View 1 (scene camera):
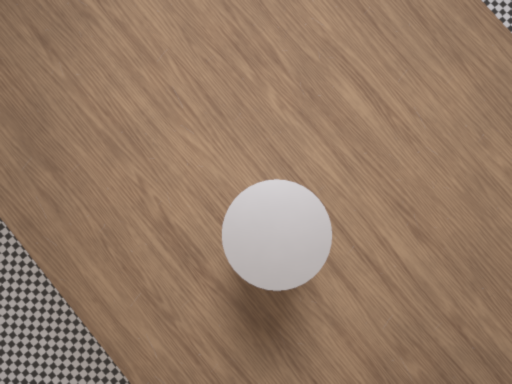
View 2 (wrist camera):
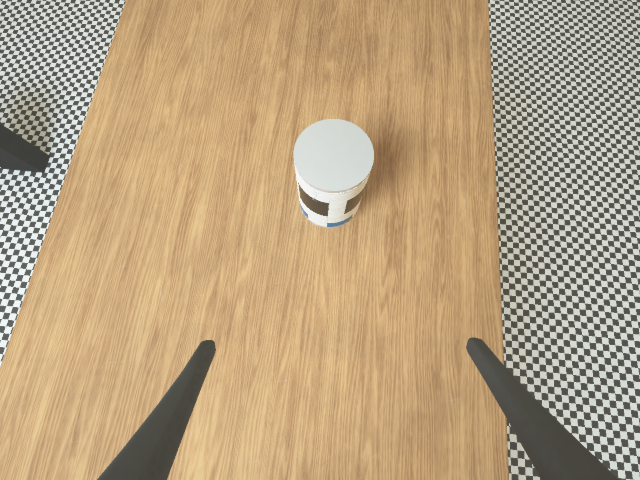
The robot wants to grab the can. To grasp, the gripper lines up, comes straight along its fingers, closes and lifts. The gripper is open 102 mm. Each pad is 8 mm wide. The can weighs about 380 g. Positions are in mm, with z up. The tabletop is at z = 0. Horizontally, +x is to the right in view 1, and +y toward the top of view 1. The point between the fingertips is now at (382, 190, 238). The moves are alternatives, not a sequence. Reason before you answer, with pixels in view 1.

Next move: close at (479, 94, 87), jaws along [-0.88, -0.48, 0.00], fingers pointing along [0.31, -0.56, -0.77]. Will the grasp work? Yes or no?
Open fingertips: (193, 238) and (312, 173)
Their height above the table: 87 mm
Way in: clear.
The fingers overlap it by 23 mm from their tips.
They meet a corner or a slope.
That's too steep for friction to hold.
Answer: No

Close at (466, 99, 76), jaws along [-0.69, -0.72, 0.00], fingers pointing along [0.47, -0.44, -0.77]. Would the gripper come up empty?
Open fingertips: (192, 246) and (282, 152)
Their height above the table: 76 mm
Way in: clear.
The fingers overlap it by 4 mm from their tips.
They meet a corner or a slope.
That's too steep for friction to hold.
Answer: Yes

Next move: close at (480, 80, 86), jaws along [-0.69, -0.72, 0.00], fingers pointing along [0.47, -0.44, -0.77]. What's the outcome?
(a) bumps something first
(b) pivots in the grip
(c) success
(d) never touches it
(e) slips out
Open fingertips: (207, 273) and (301, 174)
Their height above the table: 86 mm
Way in: clear.
The fingers overlap it by 33 mm from their tips.
Width at the pads: 66 mm
Once gripped, the pads press on it about 20° from head-on.
Weight: about 380 g
Center of mass: (272, 229)
The pads can hold that.
Answer: c
